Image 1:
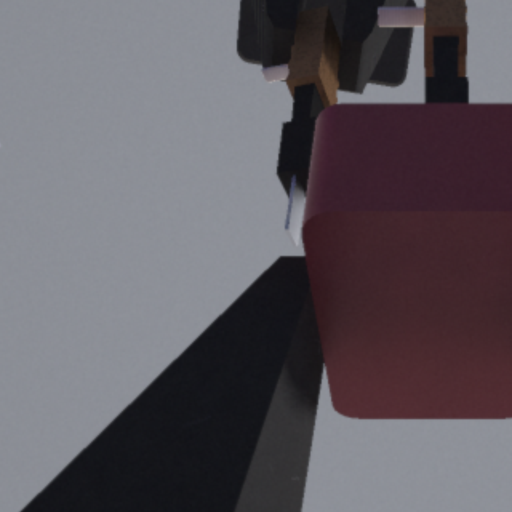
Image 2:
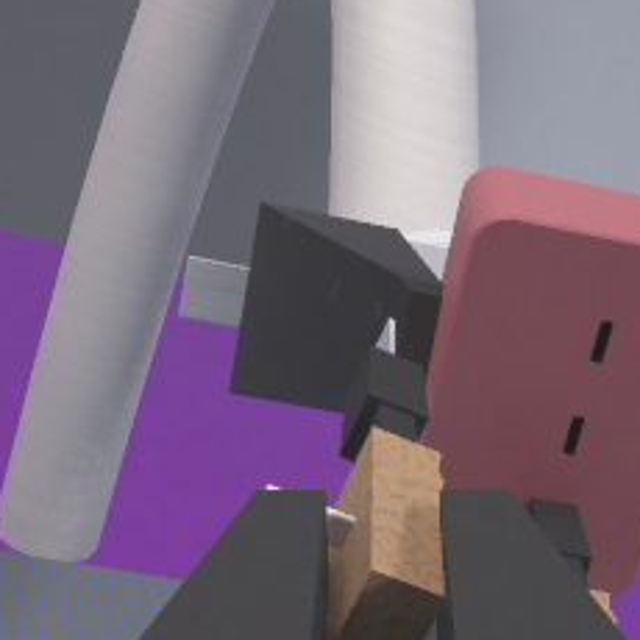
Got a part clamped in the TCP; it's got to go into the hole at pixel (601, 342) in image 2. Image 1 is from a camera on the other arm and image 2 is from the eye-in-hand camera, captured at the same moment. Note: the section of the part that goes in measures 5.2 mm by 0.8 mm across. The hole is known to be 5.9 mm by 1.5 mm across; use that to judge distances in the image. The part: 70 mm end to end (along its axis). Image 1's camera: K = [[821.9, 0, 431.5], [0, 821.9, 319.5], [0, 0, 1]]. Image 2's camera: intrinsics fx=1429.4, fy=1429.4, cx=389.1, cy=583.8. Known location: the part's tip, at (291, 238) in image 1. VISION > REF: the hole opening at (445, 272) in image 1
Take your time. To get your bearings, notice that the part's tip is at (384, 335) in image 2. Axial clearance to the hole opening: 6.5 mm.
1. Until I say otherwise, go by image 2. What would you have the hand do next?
Twist the part 12° anticlockwise, as seen from its tail end. Move the part 28.0 mm to the right and 9.4 mm away from the viewer. Then push it straight in.
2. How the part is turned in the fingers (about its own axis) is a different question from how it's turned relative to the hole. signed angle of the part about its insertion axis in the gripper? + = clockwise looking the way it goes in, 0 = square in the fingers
+24°
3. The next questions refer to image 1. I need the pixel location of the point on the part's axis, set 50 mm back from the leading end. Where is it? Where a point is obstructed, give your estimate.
(314, 78)
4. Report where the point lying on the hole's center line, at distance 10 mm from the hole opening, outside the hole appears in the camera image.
(444, 233)
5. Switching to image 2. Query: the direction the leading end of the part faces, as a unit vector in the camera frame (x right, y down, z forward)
[0.00, -0.52, 0.85]
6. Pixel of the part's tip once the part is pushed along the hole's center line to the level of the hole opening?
(384, 317)
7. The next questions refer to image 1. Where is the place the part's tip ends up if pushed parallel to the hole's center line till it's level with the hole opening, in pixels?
(287, 264)
